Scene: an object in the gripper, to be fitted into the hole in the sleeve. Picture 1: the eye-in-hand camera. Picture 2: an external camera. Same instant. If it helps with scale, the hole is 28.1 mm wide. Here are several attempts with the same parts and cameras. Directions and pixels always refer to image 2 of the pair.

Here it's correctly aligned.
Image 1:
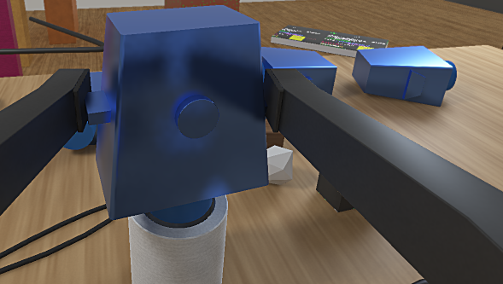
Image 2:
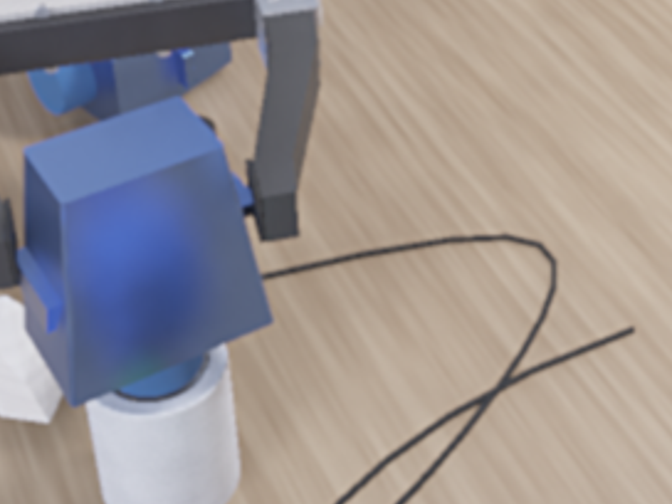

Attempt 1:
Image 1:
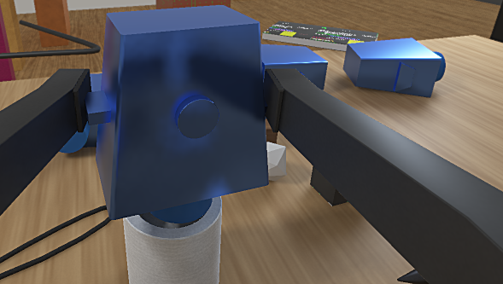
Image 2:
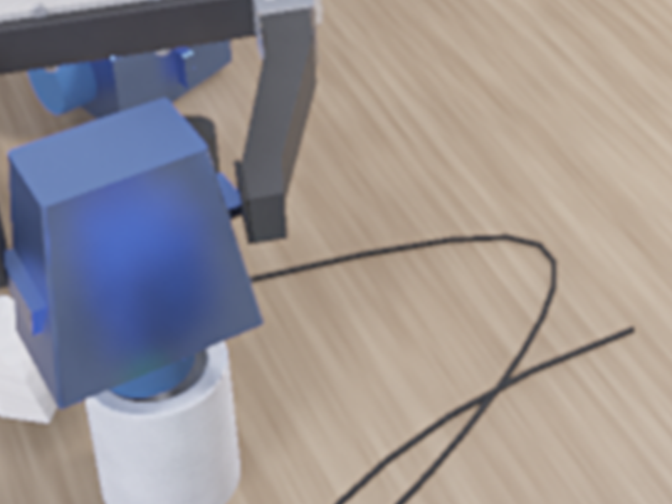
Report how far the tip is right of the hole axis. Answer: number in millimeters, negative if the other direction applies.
-2.2
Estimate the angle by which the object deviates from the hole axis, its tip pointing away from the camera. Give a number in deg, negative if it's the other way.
0
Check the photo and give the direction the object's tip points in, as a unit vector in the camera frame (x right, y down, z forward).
[0.02, 0.84, 0.54]

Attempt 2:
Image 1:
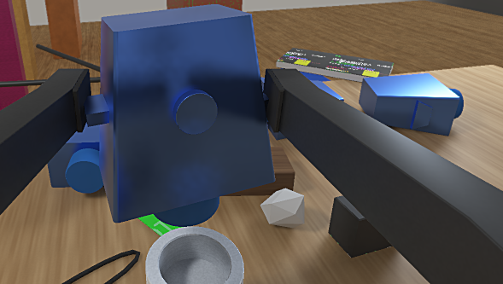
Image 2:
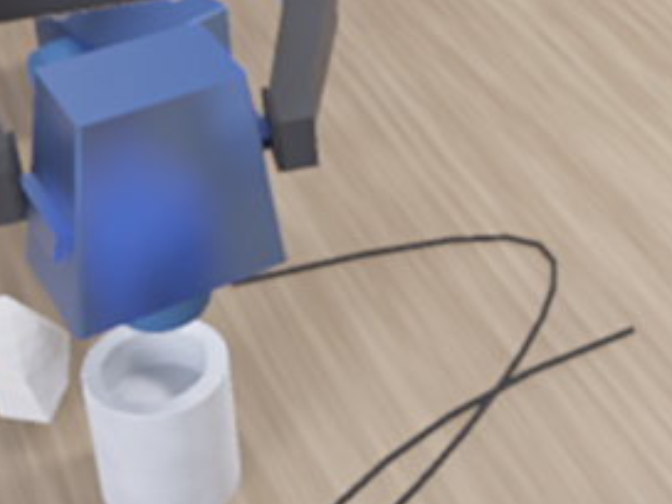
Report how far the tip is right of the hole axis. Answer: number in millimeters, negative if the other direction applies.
3.7
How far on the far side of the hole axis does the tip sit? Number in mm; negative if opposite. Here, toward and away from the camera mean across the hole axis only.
-4.0
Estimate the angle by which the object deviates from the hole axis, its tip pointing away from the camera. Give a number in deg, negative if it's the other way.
2
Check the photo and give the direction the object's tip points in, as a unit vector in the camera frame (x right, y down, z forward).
[-0.04, 0.83, 0.56]

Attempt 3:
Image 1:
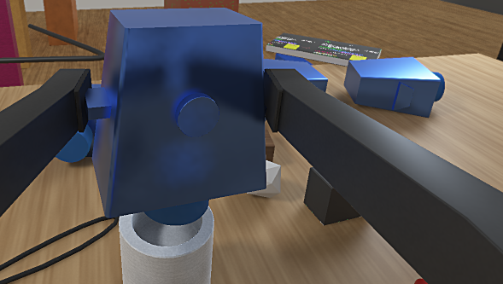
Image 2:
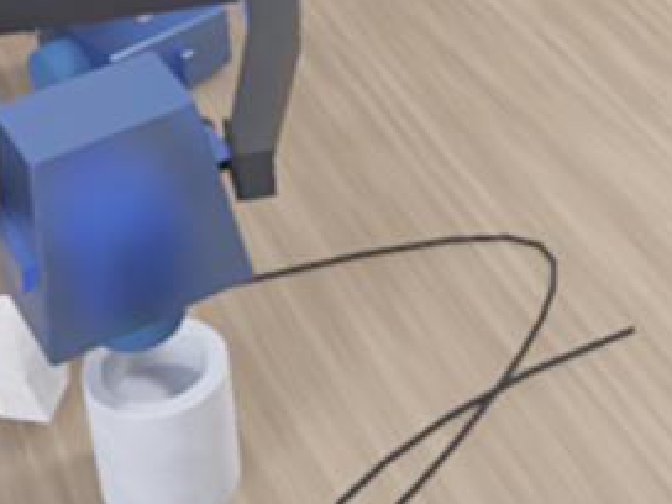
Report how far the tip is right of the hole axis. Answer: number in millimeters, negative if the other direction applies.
-2.8
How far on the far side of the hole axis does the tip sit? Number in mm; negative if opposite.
4.8
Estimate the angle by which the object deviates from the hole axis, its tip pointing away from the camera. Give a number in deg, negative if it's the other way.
2
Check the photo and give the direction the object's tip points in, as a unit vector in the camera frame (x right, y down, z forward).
[0.03, 0.82, 0.57]

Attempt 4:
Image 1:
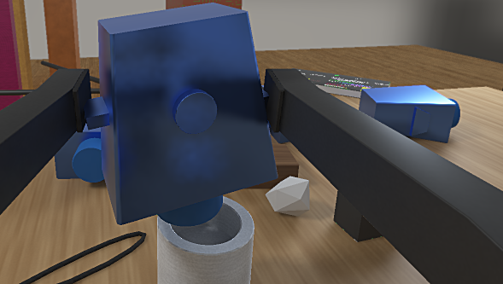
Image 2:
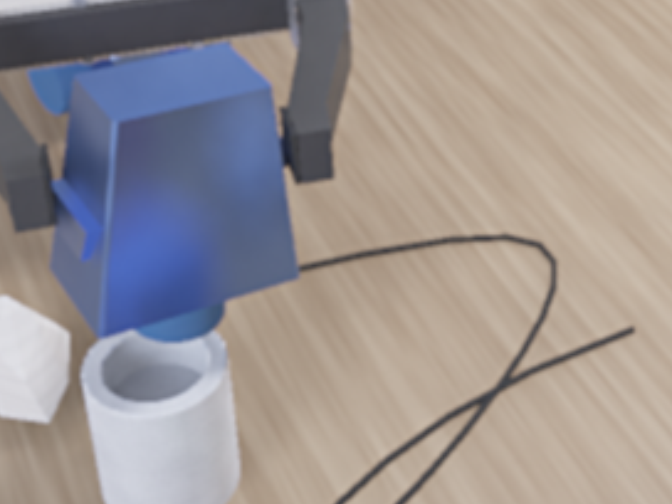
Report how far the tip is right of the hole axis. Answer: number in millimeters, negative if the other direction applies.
7.1
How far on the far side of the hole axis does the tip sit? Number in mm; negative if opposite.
5.4
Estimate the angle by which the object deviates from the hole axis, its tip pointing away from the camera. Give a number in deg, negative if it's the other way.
-4
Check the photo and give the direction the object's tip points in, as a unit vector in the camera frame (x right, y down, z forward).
[-0.07, 0.89, 0.45]

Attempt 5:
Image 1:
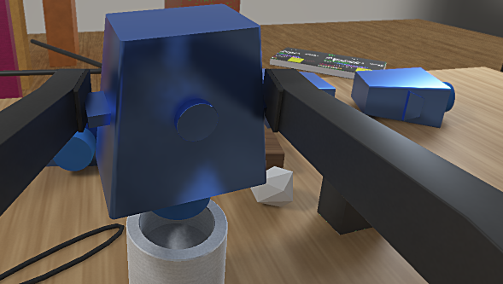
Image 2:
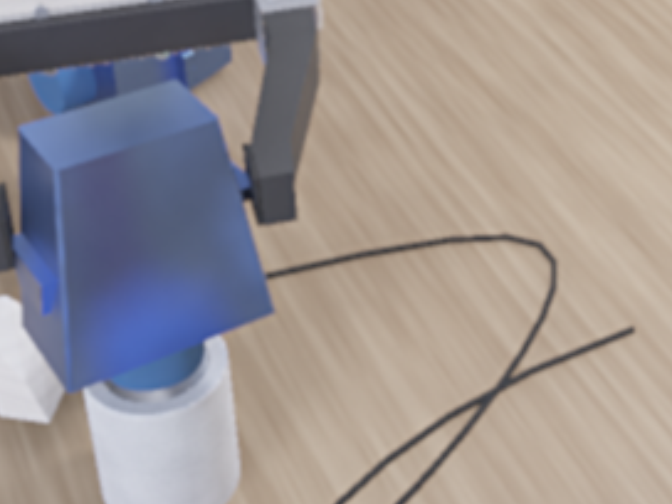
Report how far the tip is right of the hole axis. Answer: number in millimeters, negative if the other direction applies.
0.1
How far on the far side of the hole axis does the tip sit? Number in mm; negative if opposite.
-6.4
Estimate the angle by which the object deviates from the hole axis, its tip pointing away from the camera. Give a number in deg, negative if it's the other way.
-7
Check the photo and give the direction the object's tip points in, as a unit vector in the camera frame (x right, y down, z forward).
[0.04, 0.90, 0.44]
